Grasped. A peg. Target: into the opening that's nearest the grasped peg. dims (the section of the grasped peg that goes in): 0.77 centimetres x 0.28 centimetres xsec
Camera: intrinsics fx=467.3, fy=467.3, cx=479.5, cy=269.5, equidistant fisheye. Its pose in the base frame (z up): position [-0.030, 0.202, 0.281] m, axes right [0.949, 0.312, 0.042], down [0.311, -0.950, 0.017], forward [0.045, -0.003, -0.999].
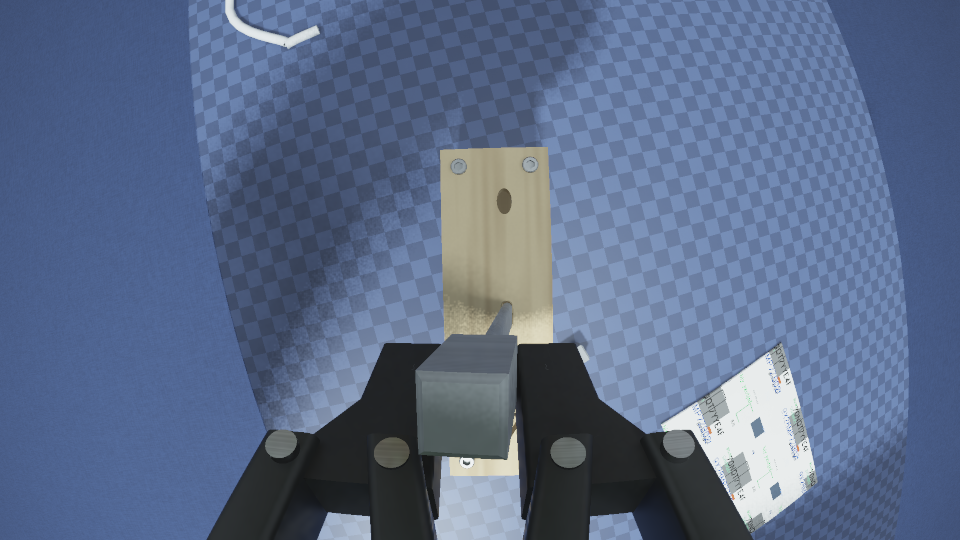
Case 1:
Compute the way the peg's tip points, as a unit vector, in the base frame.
[0.14, 0.08, -0.99]
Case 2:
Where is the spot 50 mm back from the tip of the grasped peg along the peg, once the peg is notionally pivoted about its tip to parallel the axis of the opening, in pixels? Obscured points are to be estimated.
(513, 348)
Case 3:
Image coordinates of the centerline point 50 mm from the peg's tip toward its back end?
(489, 356)
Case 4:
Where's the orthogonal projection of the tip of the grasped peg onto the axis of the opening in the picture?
(507, 315)
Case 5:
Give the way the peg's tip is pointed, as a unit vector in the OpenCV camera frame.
[0.12, -0.05, 0.99]
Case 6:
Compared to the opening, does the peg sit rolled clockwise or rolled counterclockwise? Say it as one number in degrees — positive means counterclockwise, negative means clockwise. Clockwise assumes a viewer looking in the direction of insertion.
-1
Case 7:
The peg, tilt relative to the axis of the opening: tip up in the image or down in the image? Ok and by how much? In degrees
Up, 2°
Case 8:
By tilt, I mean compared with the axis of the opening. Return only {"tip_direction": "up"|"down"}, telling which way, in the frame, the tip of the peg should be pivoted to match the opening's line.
{"tip_direction": "down"}
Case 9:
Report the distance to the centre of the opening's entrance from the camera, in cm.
13.6 cm
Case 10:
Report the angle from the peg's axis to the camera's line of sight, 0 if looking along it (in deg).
9°
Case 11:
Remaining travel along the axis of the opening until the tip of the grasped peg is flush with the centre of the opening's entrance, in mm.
Unclear from nearly end-on: probably 1 to 15 mm. A side view would help.
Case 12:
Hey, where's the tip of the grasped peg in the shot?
(507, 315)
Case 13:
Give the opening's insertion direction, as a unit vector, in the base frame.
[0.07, 0.03, -1.00]
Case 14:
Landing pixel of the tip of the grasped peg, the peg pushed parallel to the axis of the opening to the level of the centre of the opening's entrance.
(506, 314)
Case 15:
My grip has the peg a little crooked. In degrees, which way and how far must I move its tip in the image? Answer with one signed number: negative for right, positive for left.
5°
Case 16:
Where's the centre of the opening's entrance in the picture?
(507, 314)
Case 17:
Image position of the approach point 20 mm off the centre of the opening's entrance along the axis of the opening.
(508, 323)
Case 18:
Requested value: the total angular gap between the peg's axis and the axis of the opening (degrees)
5°
